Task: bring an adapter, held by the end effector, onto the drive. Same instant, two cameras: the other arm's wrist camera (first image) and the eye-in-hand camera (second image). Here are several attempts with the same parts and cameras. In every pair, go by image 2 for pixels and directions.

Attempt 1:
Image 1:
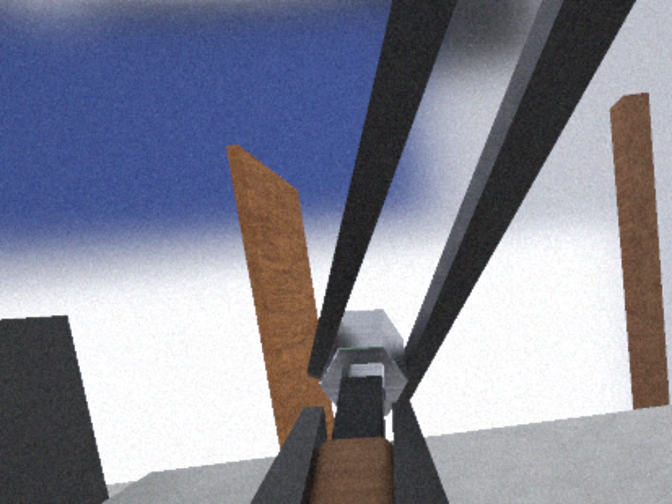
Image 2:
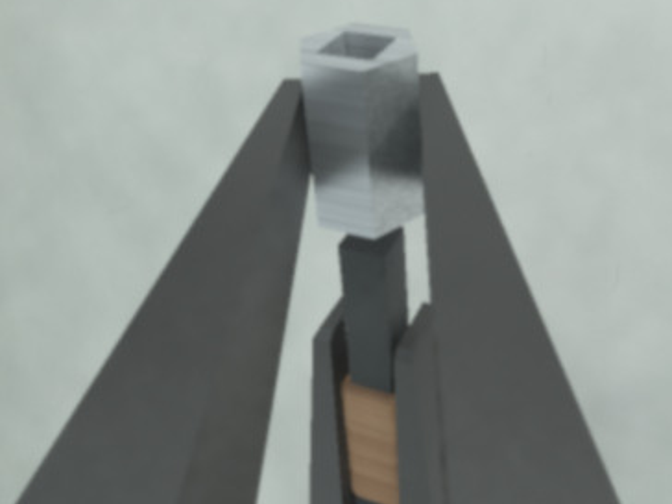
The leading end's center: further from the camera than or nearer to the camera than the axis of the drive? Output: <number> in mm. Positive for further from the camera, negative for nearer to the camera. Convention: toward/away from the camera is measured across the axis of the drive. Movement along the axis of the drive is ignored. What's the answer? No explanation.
0.0

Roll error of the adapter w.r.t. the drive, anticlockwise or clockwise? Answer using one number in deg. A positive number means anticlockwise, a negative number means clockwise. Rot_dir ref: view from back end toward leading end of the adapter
0

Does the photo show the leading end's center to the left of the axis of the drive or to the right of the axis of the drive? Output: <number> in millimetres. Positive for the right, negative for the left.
0.0

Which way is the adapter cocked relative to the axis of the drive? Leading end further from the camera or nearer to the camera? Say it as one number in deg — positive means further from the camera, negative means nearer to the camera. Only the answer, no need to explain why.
0
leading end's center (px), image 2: (369, 204)
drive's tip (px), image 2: (371, 236)
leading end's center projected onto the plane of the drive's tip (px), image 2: (371, 236)
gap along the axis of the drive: 7.1 mm

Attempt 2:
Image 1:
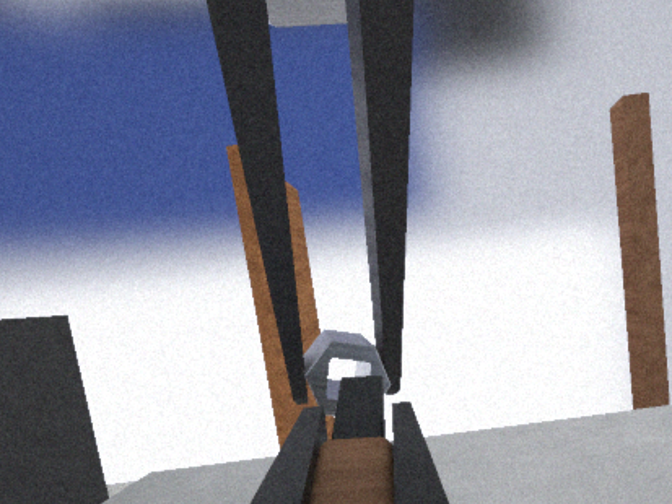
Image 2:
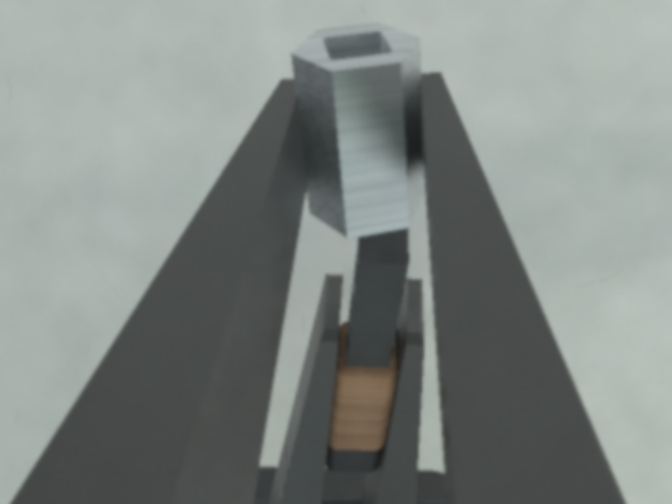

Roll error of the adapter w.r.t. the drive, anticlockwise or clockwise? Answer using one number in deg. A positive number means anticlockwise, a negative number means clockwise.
12

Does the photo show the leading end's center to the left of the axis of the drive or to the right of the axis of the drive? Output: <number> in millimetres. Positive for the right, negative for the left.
-3.7

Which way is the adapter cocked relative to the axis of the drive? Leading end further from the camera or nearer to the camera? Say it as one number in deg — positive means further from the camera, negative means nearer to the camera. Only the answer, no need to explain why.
-11
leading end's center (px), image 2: (368, 204)
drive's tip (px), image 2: (383, 243)
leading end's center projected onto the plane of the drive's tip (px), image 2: (363, 241)
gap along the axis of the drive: 9.9 mm

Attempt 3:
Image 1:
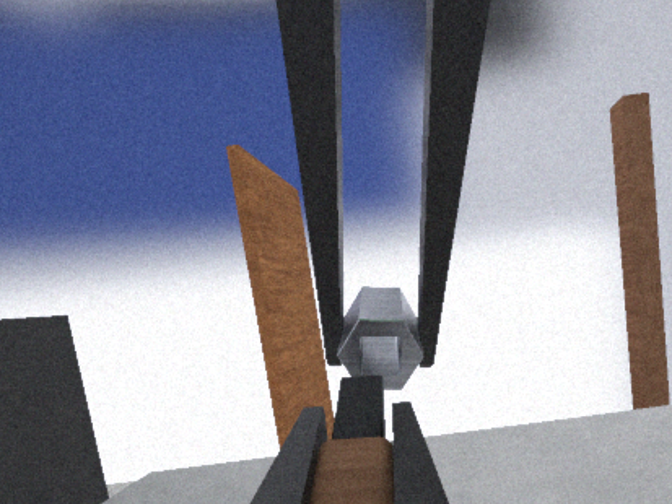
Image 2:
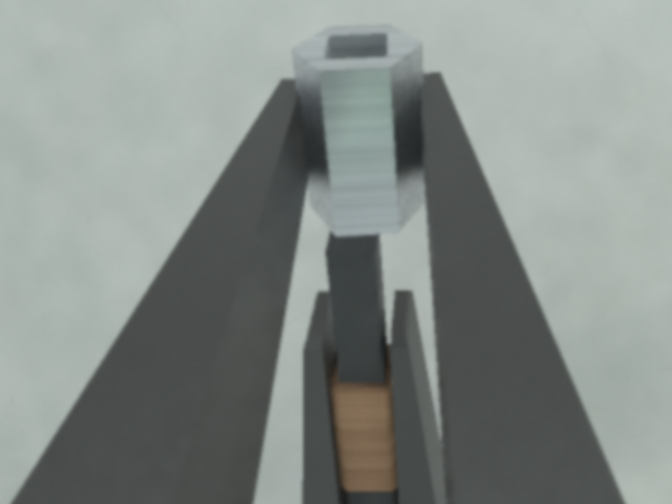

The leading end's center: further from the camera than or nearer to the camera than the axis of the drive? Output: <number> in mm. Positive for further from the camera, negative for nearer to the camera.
-5.7

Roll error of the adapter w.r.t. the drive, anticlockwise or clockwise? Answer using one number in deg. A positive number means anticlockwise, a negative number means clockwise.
4

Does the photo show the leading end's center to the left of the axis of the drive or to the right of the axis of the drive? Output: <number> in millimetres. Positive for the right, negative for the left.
3.5

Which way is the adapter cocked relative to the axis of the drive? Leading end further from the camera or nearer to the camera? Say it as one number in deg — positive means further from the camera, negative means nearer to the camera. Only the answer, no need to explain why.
0
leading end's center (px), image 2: (369, 204)
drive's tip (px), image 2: (352, 237)
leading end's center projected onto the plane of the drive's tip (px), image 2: (372, 254)
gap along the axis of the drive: 11.3 mm

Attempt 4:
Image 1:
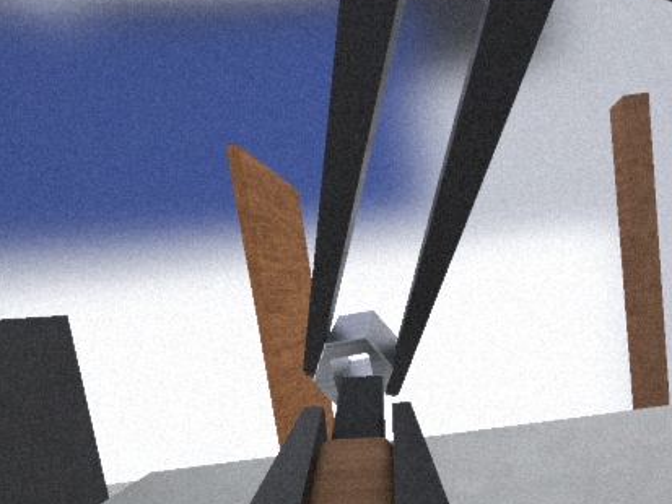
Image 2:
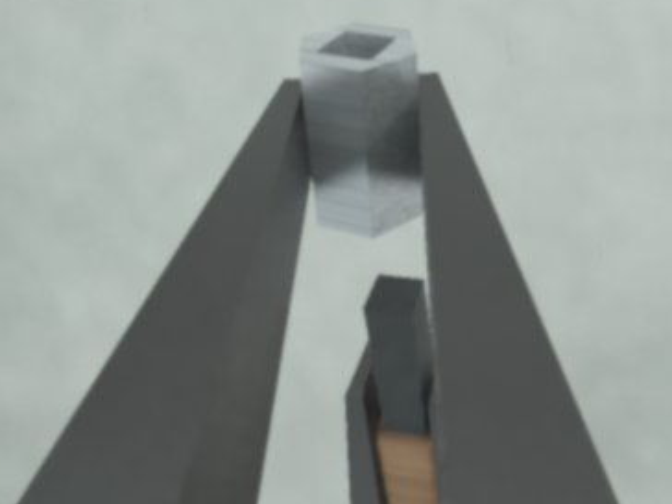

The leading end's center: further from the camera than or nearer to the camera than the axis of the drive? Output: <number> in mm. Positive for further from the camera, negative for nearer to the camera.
3.3

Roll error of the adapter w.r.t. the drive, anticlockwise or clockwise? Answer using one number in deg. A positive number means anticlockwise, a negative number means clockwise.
-8

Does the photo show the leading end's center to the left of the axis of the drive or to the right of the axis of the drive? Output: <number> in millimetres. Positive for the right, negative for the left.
-2.0

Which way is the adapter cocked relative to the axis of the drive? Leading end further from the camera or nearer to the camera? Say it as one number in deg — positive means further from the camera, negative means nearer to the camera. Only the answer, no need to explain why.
-2
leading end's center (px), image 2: (369, 204)
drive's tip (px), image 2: (394, 294)
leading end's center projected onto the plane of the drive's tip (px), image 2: (381, 283)
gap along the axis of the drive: 18.7 mm

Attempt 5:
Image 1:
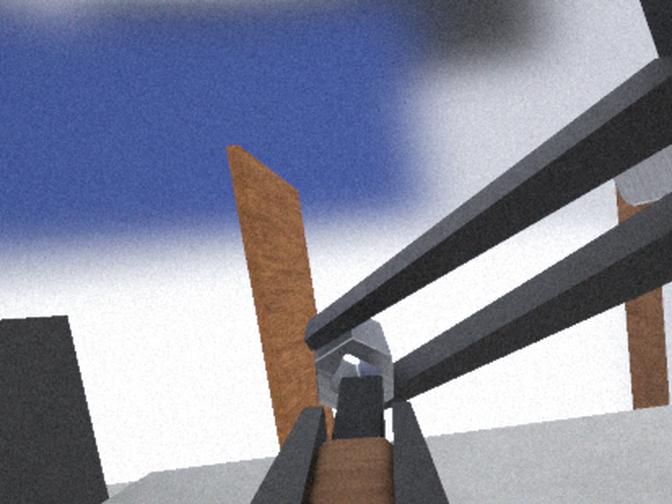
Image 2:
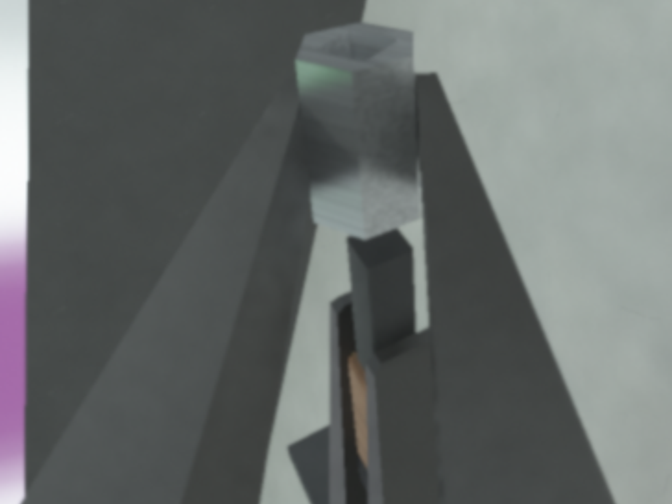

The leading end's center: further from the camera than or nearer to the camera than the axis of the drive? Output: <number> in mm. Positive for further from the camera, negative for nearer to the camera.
1.5

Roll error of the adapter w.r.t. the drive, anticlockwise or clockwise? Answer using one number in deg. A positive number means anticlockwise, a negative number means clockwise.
31

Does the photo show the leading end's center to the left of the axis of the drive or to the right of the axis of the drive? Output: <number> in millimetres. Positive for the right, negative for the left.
-1.4

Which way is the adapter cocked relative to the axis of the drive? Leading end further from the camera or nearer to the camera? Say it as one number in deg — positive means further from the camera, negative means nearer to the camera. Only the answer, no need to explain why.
-6
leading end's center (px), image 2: (368, 204)
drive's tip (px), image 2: (379, 243)
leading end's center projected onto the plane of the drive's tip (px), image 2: (371, 238)
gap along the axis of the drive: 8.0 mm
